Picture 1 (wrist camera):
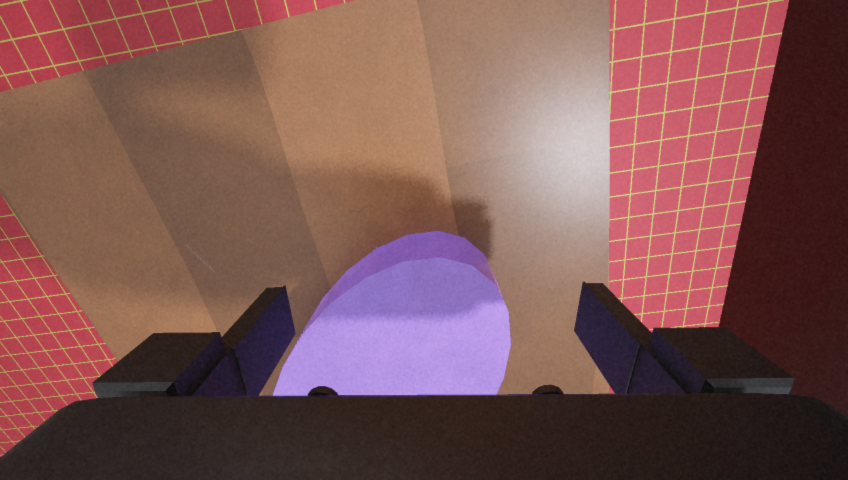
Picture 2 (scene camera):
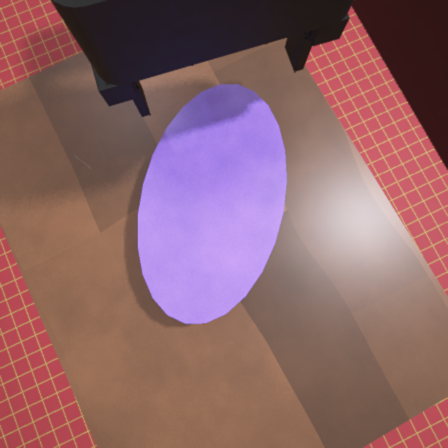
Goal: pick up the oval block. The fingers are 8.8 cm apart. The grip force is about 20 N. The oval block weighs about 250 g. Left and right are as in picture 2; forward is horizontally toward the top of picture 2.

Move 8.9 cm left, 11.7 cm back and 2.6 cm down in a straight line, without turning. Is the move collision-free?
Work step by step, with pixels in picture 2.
Path of the gripper's tip: [218, 80] to [74, 280]
Height above the table: 4.5 cm to 1.9 cm
After 10.6 cm, a finger hits the oval block at [181, 189].
Answer: No
